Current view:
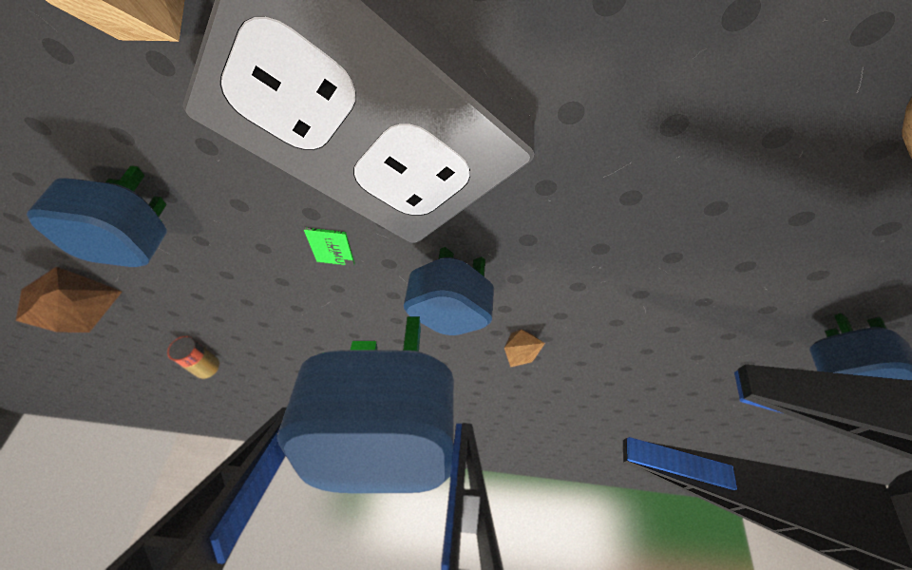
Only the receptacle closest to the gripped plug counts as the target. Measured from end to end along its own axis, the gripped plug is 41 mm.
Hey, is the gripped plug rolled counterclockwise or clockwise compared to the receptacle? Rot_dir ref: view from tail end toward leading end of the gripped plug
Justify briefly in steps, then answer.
Across its leading end, its midline runs from (353, 343) to (422, 343)
Matched to the receptacle, that would run from (358, 328) to (415, 357)
So it's rolled about 41° counterclockwise
=> Counterclockwise

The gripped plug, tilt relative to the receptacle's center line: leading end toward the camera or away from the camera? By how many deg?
Away, 16°

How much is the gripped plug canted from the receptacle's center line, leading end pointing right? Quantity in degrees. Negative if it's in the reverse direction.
-2

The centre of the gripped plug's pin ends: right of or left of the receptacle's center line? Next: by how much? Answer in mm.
Right, 4.9 mm

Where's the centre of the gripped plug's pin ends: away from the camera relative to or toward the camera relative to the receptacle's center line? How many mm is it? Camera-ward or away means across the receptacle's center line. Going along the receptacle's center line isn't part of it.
Away, 6.5 mm

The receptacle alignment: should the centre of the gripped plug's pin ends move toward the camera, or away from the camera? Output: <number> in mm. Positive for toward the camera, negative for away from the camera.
6.5
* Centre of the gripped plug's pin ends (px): (387, 343)
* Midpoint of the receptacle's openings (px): (410, 175)
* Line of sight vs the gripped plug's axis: 52°
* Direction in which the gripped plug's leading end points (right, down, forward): [0.00, -0.68, 0.73]
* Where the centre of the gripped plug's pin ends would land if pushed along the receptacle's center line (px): (419, 189)
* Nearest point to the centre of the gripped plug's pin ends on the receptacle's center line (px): (374, 333)
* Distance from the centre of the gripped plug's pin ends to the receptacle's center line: 8.1 mm
